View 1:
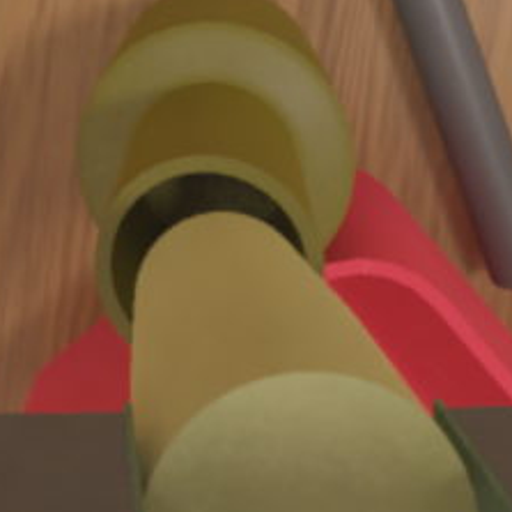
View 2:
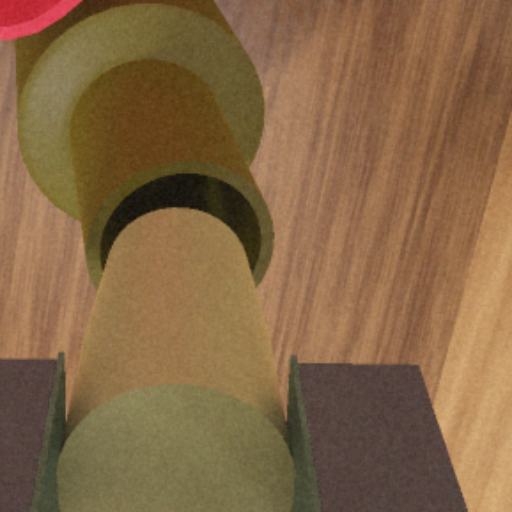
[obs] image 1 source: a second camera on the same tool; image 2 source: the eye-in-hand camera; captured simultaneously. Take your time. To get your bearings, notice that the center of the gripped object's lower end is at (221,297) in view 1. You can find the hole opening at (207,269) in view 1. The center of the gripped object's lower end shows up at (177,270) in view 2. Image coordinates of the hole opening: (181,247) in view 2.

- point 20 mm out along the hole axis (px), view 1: (204,348)
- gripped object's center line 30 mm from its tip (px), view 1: (276,451)
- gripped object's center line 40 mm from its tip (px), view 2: (175,478)
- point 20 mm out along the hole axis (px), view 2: (205,326)
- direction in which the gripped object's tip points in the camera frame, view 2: [0.00, -0.30, 0.96]
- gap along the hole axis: 7 mm
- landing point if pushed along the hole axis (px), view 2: (170,245)
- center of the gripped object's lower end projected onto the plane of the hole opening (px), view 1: (221,273)
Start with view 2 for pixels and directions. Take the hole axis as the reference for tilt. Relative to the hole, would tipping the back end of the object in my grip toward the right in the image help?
Yes
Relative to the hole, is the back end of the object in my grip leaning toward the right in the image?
No
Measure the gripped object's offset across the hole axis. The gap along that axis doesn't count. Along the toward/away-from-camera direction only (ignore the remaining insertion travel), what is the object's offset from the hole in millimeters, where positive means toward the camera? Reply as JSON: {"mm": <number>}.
{"mm": 1}
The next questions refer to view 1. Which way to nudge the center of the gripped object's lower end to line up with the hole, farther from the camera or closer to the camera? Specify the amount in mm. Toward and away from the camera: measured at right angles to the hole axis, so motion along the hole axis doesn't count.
0 mm
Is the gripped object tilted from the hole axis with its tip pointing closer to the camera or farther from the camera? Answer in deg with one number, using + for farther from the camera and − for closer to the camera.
1
